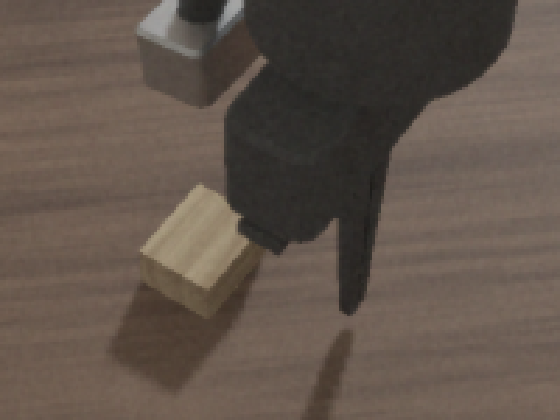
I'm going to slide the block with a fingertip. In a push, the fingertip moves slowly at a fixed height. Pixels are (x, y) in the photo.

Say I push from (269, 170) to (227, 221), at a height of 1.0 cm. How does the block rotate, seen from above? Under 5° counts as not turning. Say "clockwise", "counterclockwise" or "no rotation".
no rotation
